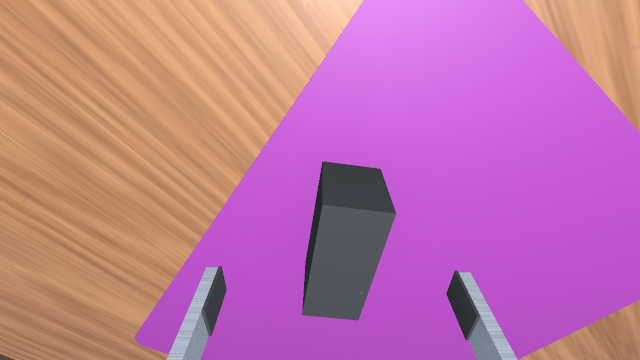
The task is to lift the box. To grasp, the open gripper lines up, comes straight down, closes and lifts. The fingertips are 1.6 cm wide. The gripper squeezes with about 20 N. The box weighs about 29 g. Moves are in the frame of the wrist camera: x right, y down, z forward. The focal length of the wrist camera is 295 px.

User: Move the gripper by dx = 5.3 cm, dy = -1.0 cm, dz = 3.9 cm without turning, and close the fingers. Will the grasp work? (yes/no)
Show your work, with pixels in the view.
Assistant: Open fingertips: (333, 239) and (509, 243)
Their height above the table: 1.6 cm
Way in: a finger hits the box at (332, 283).
Answer: no

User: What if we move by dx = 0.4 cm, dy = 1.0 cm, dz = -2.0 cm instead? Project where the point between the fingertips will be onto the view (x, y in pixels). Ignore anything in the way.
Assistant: (351, 321)
